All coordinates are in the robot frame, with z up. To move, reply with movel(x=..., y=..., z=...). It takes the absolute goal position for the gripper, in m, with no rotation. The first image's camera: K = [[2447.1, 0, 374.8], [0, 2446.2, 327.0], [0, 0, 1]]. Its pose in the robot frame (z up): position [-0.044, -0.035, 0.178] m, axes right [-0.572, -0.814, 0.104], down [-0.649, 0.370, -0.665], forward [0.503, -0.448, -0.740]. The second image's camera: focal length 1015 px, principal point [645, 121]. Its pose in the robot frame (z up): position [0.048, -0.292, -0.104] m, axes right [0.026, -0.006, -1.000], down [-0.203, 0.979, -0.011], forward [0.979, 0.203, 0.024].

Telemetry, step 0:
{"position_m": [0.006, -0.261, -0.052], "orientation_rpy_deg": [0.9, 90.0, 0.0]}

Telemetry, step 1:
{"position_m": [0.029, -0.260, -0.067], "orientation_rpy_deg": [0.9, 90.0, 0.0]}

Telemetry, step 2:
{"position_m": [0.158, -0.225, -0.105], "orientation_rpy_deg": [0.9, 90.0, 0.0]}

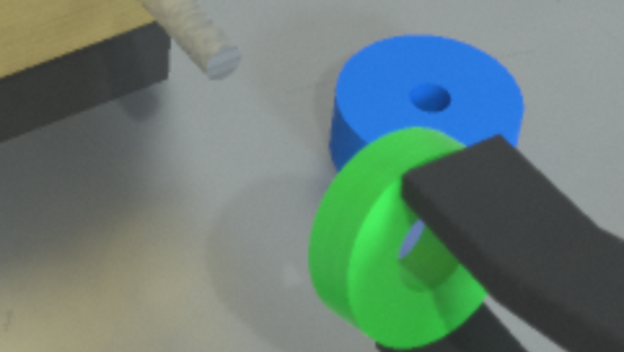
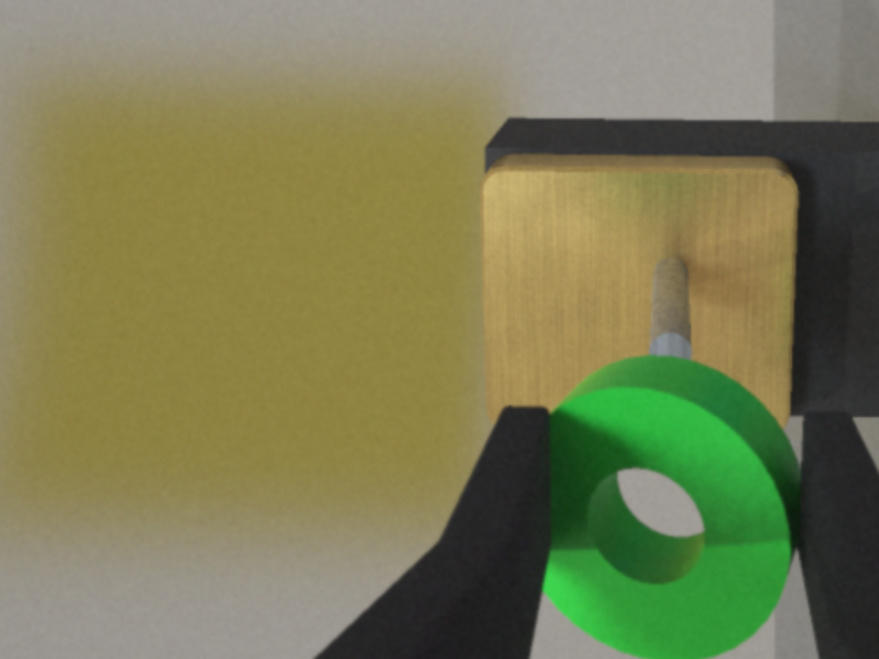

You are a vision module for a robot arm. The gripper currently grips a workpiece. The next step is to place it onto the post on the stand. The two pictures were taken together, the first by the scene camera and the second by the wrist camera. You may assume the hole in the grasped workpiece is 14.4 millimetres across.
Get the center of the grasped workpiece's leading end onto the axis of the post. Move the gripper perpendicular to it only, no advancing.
movel(x=0.158, y=-0.222, z=-0.105)

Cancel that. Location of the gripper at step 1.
[0.029, -0.260, -0.067]

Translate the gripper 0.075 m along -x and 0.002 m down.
movel(x=0.083, y=-0.225, z=-0.107)
